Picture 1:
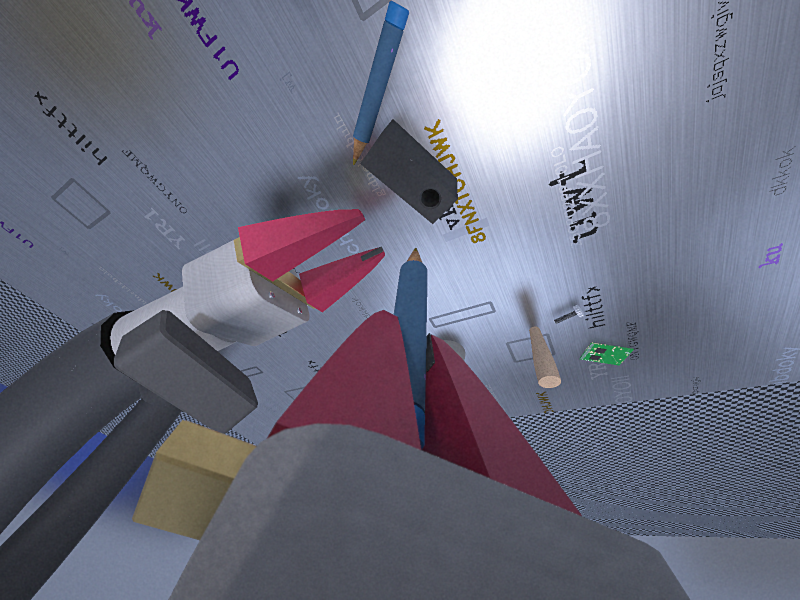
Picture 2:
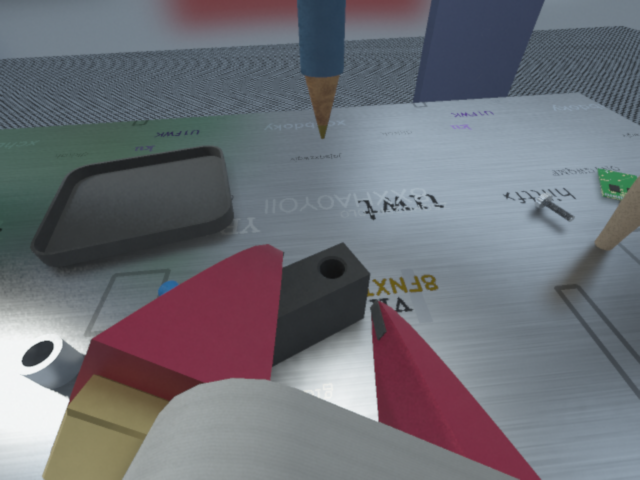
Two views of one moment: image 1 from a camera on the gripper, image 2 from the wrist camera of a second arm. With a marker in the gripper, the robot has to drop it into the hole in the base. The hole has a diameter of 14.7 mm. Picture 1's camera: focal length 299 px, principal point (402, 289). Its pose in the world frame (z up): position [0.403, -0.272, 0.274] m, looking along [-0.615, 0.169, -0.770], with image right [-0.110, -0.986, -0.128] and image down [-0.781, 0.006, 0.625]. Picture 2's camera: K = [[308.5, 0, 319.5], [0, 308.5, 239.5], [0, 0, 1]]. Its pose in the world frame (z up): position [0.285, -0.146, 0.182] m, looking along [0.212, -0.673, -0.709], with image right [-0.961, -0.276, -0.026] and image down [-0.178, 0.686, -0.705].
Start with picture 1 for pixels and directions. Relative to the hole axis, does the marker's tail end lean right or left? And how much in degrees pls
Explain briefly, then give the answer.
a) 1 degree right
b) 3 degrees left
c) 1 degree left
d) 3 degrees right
Leading end at (415, 248)
50 mm back along its center line: (410, 307)
If it were straight, that would be at (405, 307)
The difference has a component of 5.5 px right
At about 2.27 px/mm, that's 5.5 / 2.27 = 2.4 mm
Its tail end leans asin(2.4 / 50) = 3° that way, so its leading end points left
Answer: d

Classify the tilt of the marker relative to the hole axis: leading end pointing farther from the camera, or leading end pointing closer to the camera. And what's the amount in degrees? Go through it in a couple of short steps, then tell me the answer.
If it were straight, the marker would be seen about 32° from end-on
It's seen about 31° from end-on
Its tail end leans 32 - 31 = 1° closer to the camera, so its leading end points farther from the camera
Answer: farther, 1 degree

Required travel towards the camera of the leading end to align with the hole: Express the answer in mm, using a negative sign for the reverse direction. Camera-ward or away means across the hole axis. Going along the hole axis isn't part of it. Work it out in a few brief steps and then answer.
Picture 1: leading end at (415, 248), hole at (430, 198)
Picture 2: leading end at (322, 138), hole at (332, 267)
Let g be the gap along the axis, d the offset away from picture 1's camera, and s the offset to the right in picture 1
s ≈ -4.2 mm
In picture 1 it looks 27.9 mm out along the axis: 0.38 g + 0.93 d + 0.02 s = 27.9
In picture 2 it looks 48.6 mm out along the axis: 0.64 g - 0.34 d + 0.69 s = 48.6
Solving: g = 79.2 mm, d = -2.3 mm
Answer: -2.3
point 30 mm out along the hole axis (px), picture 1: (427, 215)
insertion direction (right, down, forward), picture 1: [0.13, -0.62, 0.77]
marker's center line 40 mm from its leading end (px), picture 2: (321, 6)
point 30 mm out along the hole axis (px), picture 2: (332, 228)
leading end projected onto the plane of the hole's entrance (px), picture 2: (325, 271)
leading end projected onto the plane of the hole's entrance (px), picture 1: (425, 195)

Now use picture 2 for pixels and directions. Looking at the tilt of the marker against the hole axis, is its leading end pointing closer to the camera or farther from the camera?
closer

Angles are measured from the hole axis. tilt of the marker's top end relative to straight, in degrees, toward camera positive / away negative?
-3°
